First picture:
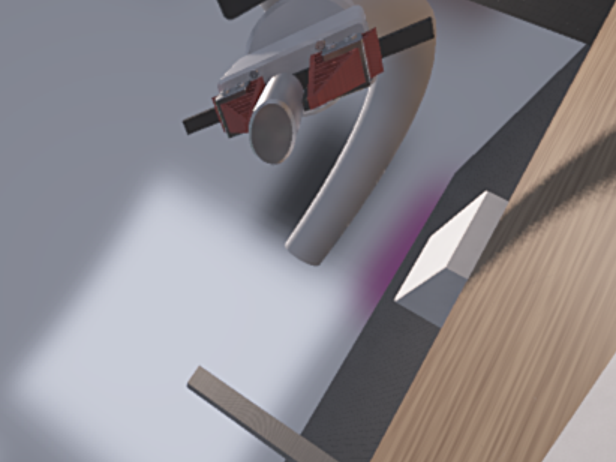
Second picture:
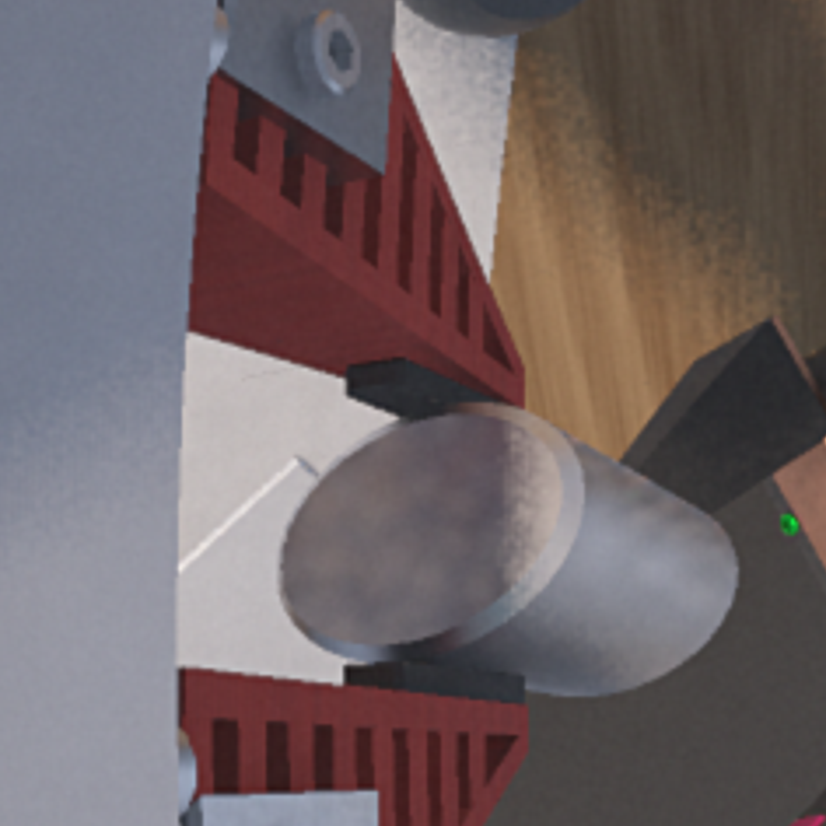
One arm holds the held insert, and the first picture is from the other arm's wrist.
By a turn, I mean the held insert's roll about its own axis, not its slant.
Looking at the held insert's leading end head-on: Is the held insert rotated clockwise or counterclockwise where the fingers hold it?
clockwise
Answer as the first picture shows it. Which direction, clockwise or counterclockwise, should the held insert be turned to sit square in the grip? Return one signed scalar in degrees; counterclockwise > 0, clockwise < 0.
16
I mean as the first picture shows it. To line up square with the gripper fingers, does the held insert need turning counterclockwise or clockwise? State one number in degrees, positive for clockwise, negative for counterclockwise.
-16
